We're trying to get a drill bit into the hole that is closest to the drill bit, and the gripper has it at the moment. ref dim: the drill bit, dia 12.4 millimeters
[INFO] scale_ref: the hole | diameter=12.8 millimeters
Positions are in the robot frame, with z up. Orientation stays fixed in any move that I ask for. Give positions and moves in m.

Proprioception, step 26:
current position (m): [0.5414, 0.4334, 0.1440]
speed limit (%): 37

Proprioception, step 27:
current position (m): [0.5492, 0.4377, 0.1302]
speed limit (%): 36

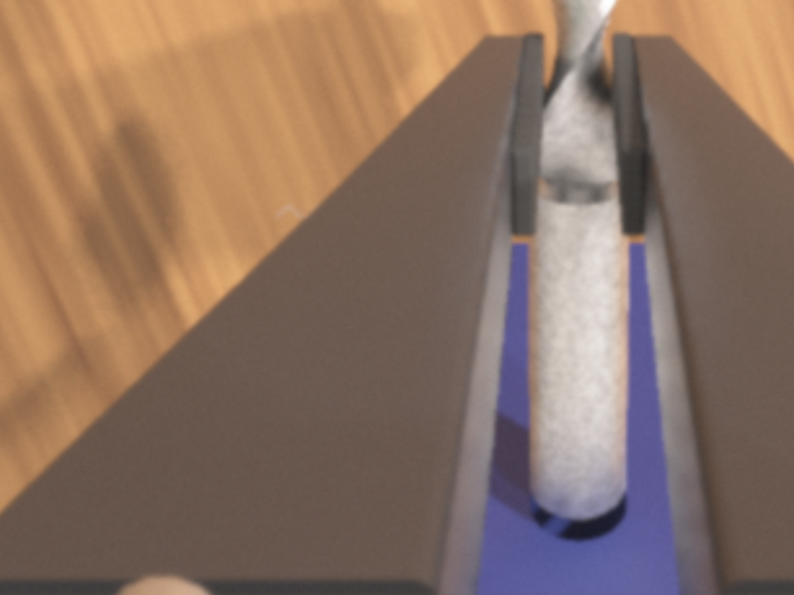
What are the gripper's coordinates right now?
[0.5492, 0.4377, 0.1302]
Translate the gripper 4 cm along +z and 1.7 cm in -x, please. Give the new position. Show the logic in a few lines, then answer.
Now at [0.5492, 0.4377, 0.1302]
Move by [-0.0170, 0.0000, 0.0400]
x: 0.5492 - 0.0170 = 0.5322
y: 0.4377 + 0.0000 = 0.4377
z: 0.1302 + 0.0400 = 0.1702
So: [0.5322, 0.4377, 0.1702]
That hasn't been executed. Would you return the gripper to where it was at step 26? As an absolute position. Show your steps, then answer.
Now at [0.5492, 0.4377, 0.1302]
Move by [-0.0078, -0.0043, 0.0138]
x: 0.5492 - 0.0078 = 0.5414
y: 0.4377 - 0.0043 = 0.4334
z: 0.1302 + 0.0138 = 0.1440
So: [0.5414, 0.4334, 0.1440]
